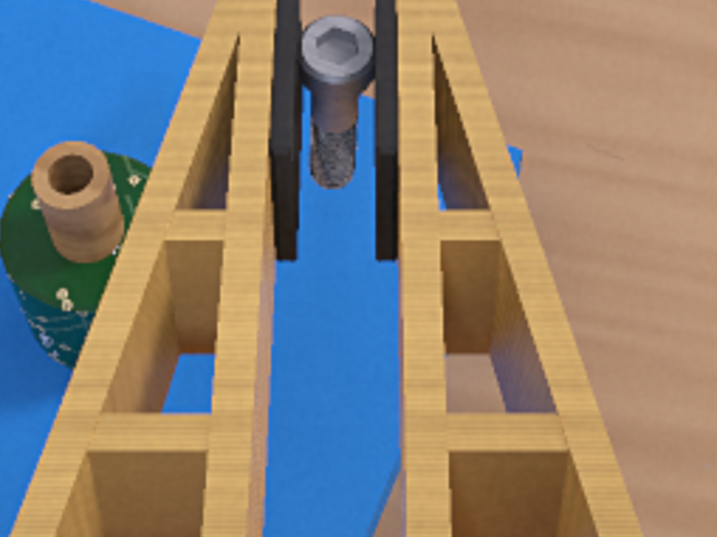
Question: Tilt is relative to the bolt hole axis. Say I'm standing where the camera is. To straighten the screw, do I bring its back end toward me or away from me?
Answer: Away
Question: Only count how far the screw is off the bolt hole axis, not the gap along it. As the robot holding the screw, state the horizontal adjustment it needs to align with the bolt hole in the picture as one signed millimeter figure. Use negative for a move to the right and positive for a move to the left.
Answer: +24.5 mm
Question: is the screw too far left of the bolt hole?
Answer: no
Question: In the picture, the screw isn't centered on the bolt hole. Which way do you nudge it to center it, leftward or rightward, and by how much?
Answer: Leftward, 24.5 mm
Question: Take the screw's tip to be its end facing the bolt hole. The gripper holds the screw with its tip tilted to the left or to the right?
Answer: The tip is tilted to the left.
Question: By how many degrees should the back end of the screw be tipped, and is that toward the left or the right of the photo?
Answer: 2°, toward the left.
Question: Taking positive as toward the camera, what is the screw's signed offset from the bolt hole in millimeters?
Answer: +22.4 mm
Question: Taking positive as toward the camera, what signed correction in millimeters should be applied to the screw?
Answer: -22.4 mm
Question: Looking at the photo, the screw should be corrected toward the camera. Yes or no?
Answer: No
